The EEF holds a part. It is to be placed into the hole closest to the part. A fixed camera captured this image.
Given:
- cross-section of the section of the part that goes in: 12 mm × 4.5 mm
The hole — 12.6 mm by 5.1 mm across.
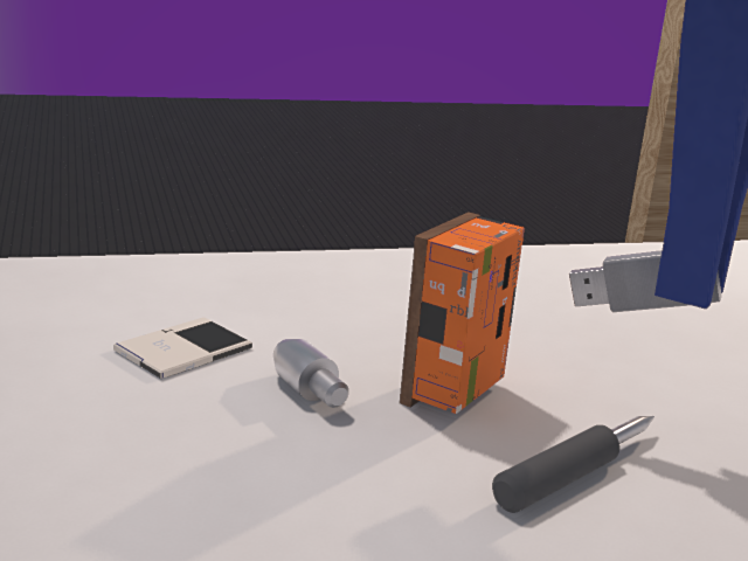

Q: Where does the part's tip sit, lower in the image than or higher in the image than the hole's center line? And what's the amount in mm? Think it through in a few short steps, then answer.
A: Tip at (573, 288), hole at (507, 272)
Gap along the axis ≈ 24.8 mm
Pushed straight in, it lands at (507, 270)
Its miss has a component of 2.4 px toward the top of the picture
Scale that way ≈ 2.85 px/mm
Offset = 2.4 / 2.85 = 0.8 mm
Final answer: higher, 0.8 mm
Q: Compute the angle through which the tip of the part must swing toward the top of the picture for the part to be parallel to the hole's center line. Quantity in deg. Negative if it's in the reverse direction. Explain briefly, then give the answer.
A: Tip at (573, 288)
20 mm back along its center line: (632, 282)
If it were straight, that would be at (629, 304)
The difference has a component of 22.0 px toward the top of the picture
At about 3.03 px/mm, that's 22.0 / 3.03 = 7.3 mm
Its tail end leans asin(7.3 / 20) = 21° that way, so its tip points toward the bottom of the picture
Final answer: 21
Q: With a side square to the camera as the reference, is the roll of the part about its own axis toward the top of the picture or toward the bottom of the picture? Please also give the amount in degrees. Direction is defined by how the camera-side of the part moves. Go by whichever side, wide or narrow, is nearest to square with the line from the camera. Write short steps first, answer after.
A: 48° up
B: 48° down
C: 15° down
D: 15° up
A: Across its tip, its midline runs from (569, 271) to (576, 305)
Square to the camera, that would run from (571, 270) to (574, 306)
So it's rolled about 15° toward the bottom of the picture
Final answer: C
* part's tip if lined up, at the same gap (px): (572, 290)
